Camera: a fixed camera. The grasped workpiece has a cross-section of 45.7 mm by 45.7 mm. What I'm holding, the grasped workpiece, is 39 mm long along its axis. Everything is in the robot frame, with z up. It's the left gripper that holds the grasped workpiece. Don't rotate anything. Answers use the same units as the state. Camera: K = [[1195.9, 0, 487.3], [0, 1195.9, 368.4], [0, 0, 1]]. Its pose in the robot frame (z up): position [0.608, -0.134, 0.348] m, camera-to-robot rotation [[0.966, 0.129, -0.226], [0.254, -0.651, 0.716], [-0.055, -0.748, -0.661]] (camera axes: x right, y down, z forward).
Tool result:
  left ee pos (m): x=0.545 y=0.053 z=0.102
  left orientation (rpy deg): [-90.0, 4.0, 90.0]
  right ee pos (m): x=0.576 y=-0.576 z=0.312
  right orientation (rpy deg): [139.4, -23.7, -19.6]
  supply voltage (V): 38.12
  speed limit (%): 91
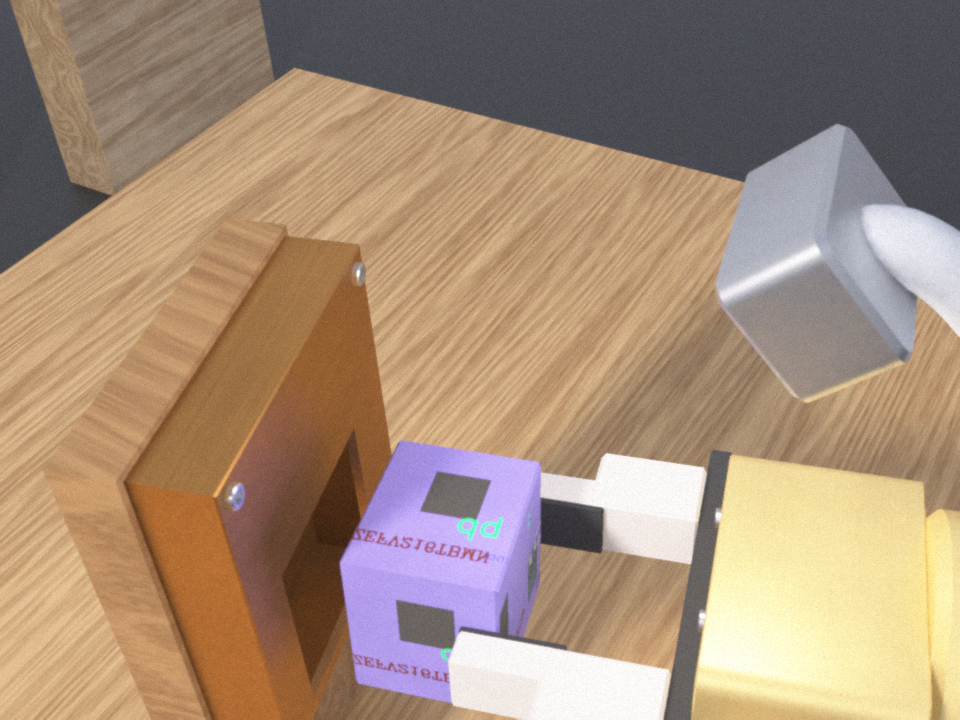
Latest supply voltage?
38.12 V
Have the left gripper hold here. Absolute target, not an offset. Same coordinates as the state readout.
x=0.545 y=0.053 z=0.102
